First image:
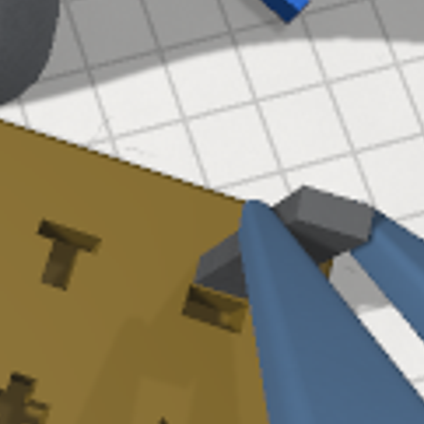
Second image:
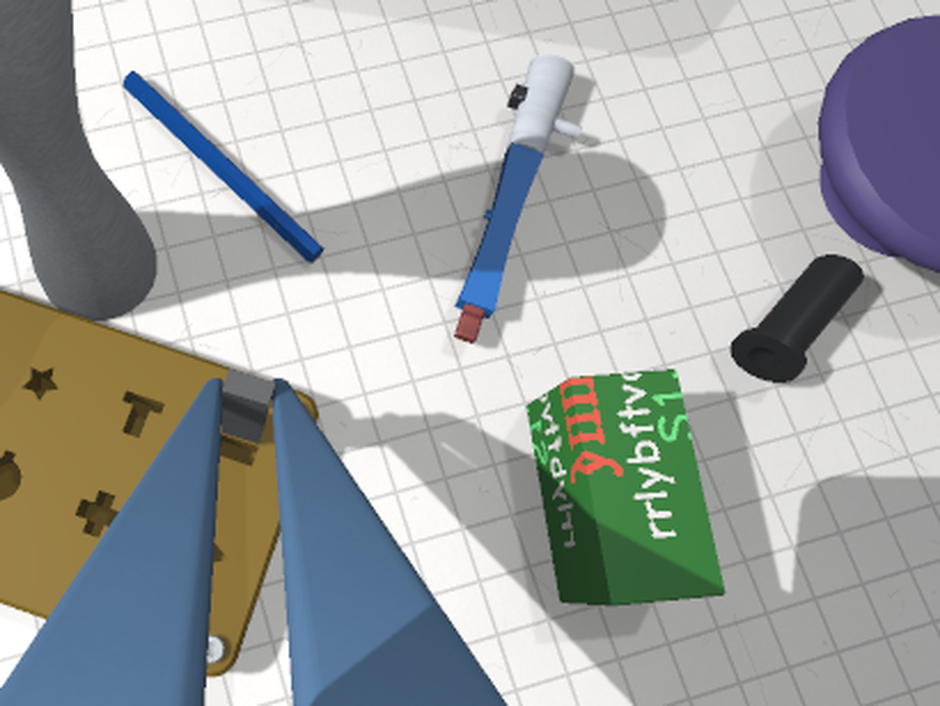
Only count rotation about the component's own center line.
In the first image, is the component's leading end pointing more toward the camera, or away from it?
away
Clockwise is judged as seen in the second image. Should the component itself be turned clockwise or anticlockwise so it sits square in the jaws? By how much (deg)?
anticlockwise, 17 degrees
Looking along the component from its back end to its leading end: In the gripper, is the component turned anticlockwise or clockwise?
clockwise
